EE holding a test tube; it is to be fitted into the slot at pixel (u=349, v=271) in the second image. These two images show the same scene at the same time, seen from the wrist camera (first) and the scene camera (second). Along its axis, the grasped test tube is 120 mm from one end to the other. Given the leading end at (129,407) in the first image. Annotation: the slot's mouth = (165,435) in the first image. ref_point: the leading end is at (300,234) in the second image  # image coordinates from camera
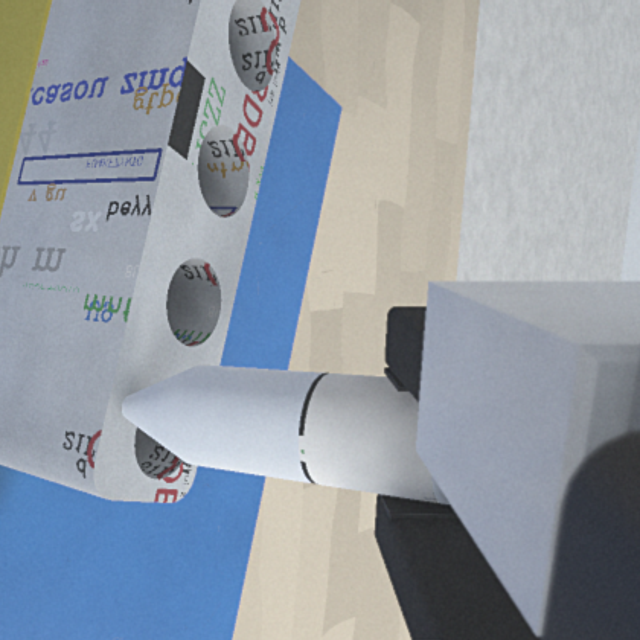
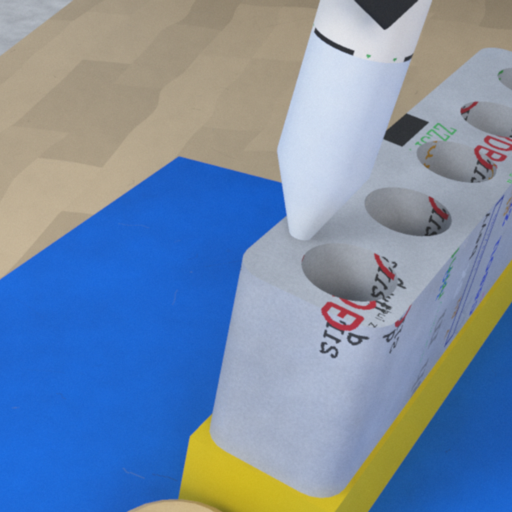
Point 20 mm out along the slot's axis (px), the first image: (217,448)
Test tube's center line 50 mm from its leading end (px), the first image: (287,424)
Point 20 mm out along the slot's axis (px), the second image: (366,210)
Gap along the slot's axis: 0.000 m
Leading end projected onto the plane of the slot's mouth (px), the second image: (300,235)
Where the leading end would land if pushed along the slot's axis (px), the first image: (128,406)

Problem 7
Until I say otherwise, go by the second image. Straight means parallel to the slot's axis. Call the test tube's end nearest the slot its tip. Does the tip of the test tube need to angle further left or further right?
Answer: Further right

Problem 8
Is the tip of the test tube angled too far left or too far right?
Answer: Too far left

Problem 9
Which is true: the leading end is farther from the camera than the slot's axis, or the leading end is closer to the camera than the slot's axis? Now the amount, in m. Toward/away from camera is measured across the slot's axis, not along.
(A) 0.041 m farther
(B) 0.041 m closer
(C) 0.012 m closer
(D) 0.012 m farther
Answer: D

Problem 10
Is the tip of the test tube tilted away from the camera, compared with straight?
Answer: No

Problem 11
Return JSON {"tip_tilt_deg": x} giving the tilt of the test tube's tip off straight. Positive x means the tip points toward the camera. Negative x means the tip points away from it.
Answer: {"tip_tilt_deg": 3}

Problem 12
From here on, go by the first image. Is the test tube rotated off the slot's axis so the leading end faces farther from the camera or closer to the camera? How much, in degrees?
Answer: Closer, 3 degrees

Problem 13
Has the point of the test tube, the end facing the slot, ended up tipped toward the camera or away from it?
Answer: Toward the camera

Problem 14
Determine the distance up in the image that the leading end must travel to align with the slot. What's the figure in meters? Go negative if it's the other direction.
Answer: -0.006
